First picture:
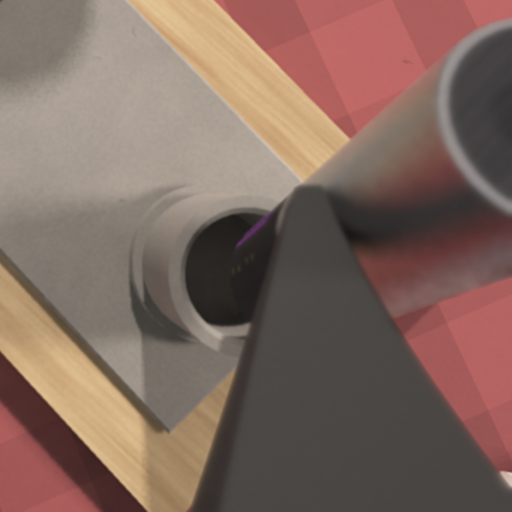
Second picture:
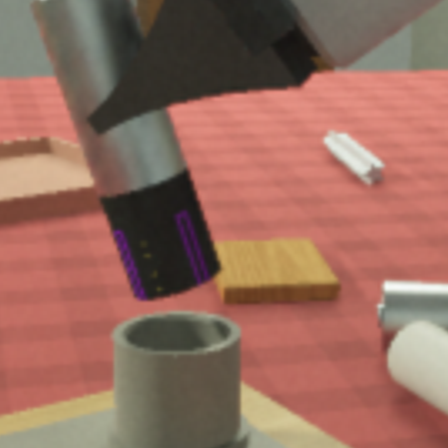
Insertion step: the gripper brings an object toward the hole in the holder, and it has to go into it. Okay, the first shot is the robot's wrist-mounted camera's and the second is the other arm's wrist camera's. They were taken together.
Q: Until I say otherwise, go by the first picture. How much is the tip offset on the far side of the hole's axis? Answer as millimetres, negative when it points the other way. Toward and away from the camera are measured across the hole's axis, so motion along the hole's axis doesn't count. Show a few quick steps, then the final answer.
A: The first picture: tip at [292, 281], hole at [249, 276]
The second picture: tip at [178, 283], hole at [177, 332]
Let g be the gap along the axis, d the offset away from the first picture's camera, and s the offset downward in the first picture
s ≈ -1.5 mm
In the first picture it looks 6.7 mm out along the axis: 0.33 g + 0.94 d + 0.01 s = 6.7
In the second picture it looks 11.2 mm out along the axis: 0.94 g + 0.29 d - 0.18 s = 11.2
Solving: g = 10.6 mm, d = 3.4 mm
Final answer: +3.4
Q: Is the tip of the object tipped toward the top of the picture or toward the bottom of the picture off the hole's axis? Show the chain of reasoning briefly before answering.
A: Tip at [292, 281]
50 mm back along its center line: [445, 190]
If it were straight, that would be at [478, 338]
The difference has a component of 133.3 px toward the top of the picture
At about 9.33 px/mm, that's 133.3 / 9.33 = 14.3 mm
Its tail end leans asin(14.3 / 50) = 17° that way, so its tip points toward the bottom of the picture
Final answer: Down
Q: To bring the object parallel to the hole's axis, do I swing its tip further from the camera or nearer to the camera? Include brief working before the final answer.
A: Tip at [292, 281]
50 mm back along its center line: [445, 190]
If it were straight, that would be at [478, 338]
The difference has a component of 55.9 px nearer to the camera
At about 9.53 px/mm, that's 55.9 / 9.53 = 5.9 mm
Its tail end leans asin(5.9 / 50) = 7° that way, so its tip points further from the camera
Final answer: Nearer
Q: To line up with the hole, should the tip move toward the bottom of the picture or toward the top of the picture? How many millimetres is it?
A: Down, 1.5 mm
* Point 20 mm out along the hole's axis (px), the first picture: [292, 291]
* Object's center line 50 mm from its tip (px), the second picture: [106, 74]
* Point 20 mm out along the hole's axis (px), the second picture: [176, 248]
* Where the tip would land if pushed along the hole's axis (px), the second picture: [179, 326]
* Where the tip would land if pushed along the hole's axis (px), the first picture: [269, 274]
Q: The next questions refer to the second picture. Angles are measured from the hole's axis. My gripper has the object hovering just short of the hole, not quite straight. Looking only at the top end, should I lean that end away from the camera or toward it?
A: Toward the camera.
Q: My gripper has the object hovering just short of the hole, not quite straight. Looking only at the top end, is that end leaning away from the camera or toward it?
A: Away from the camera.
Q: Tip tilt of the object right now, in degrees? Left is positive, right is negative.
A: -18°
